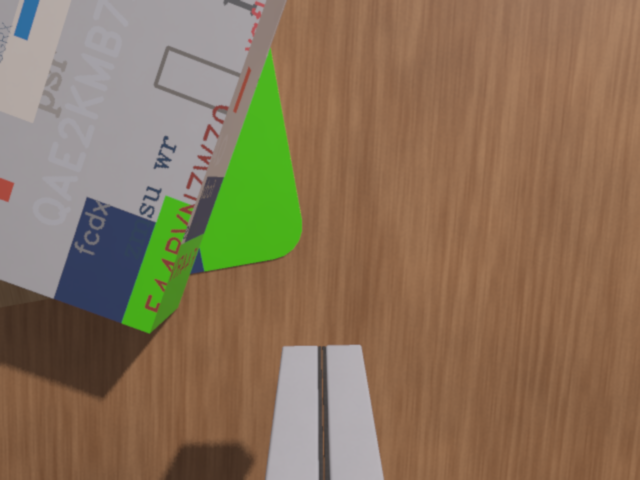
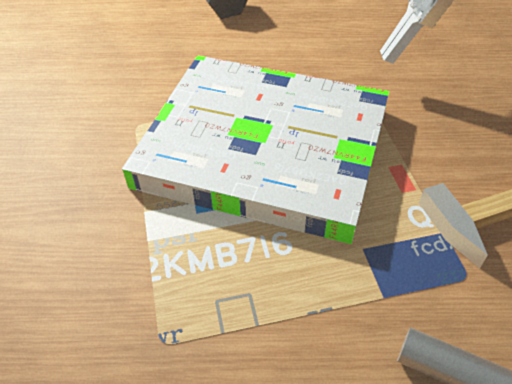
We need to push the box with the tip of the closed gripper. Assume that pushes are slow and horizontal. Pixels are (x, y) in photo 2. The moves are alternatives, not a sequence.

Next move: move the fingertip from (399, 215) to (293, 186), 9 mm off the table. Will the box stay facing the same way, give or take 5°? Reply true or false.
false

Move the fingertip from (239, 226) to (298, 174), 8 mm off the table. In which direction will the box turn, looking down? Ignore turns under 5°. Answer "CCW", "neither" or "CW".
CCW

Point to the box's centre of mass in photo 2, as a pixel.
(264, 137)

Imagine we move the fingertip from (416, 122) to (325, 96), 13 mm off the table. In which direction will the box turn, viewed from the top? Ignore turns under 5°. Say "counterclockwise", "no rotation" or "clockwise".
counterclockwise

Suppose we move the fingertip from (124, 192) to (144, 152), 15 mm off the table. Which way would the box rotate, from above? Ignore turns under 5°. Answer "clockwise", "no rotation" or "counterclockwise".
clockwise

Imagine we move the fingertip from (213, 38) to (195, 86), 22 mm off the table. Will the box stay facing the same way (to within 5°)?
No

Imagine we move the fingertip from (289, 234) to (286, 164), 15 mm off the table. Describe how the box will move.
It slides, and turns counterclockwise by about 10° (seen from above).

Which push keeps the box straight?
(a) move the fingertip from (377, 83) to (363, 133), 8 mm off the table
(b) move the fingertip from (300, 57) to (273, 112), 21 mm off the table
(b)
